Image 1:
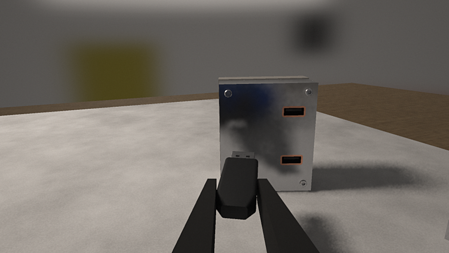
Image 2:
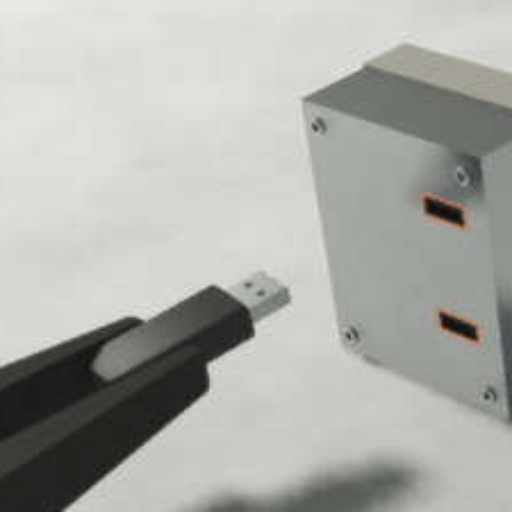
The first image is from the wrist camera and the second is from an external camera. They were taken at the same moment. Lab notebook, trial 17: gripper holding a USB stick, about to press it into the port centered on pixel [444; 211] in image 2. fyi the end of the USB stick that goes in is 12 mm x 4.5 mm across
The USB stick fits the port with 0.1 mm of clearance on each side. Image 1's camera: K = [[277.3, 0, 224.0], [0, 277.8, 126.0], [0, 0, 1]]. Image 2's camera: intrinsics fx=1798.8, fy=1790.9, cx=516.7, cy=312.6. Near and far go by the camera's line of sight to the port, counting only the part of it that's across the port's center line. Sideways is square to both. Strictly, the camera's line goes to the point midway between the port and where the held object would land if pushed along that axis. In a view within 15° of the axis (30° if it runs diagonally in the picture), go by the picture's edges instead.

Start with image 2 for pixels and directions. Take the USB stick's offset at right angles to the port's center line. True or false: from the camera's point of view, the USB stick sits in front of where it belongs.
False
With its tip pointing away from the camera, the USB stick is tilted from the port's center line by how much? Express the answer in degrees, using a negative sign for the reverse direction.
-9
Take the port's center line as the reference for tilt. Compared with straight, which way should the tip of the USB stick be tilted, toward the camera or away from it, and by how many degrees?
Away from the camera, 9°
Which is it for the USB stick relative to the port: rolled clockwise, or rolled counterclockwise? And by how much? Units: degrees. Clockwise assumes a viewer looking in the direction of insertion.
Clockwise, 1°
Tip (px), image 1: [243, 155]
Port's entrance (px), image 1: [293, 111]
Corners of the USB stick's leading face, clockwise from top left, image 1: [232, 150], [254, 152], [254, 159], [232, 158]
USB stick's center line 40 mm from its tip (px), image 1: [236, 199]
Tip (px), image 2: [276, 285]
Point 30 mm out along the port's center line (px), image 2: [350, 266]
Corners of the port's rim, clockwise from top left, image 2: [424, 195], [462, 209], [464, 227], [426, 213]
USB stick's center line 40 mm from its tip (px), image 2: [133, 367]
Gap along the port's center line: 26.6 mm
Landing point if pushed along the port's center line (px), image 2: [356, 239]
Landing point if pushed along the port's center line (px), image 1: [240, 139]
